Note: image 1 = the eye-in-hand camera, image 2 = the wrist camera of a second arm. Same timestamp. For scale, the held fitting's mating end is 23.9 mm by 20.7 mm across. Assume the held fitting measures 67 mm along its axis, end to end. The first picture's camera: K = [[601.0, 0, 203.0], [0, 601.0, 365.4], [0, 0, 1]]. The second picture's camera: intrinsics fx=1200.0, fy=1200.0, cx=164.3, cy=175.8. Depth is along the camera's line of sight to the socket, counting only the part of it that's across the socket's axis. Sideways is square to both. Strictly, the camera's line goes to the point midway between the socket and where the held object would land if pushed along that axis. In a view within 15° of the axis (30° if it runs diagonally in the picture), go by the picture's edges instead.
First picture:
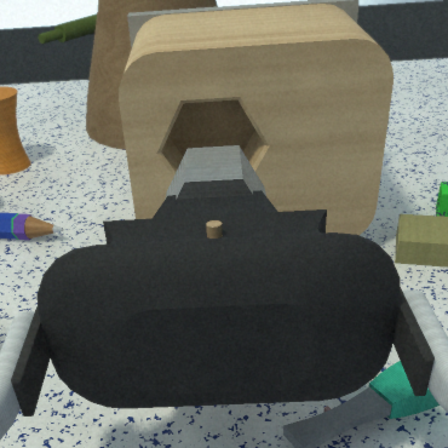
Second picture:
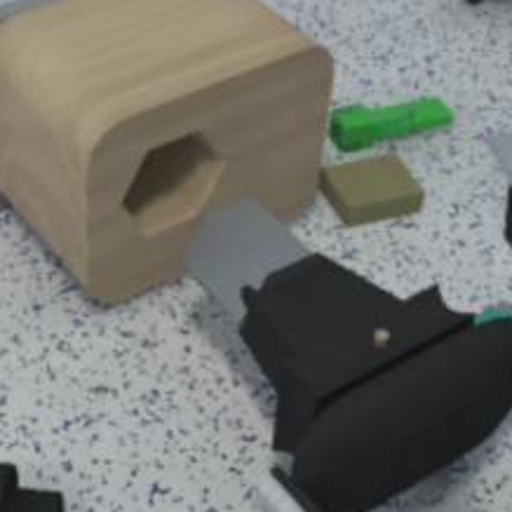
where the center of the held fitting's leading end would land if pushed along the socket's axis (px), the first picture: [213, 158]
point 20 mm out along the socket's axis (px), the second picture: [226, 234]
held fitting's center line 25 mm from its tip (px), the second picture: [295, 308]
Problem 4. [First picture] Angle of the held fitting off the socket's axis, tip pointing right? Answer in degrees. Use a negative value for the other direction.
+1.0
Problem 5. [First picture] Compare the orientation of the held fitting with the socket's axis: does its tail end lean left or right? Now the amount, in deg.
1.0° left
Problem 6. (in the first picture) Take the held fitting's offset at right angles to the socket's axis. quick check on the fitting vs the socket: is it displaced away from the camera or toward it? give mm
away from the camera, 2.3 mm
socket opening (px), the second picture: [174, 184]
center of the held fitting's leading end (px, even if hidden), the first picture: [215, 187]
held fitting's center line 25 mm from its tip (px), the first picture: [216, 233]
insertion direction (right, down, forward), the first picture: [-0.01, -0.64, 0.77]
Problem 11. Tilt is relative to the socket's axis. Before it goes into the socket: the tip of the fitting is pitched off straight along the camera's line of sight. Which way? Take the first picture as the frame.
Away from the lens
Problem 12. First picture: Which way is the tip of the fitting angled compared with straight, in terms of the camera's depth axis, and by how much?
Away from the camera, 1.9°
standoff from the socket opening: 19.2 mm
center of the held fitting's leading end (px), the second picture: [223, 240]
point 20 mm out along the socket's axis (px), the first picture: [215, 180]
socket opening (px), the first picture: [212, 149]
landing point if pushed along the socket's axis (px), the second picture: [173, 191]
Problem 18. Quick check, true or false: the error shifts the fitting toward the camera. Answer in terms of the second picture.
False
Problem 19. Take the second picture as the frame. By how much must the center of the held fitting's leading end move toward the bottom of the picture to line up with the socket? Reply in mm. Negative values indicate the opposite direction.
-1.3
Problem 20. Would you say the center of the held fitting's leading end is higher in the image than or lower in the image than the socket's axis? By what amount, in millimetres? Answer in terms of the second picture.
1.3 mm lower
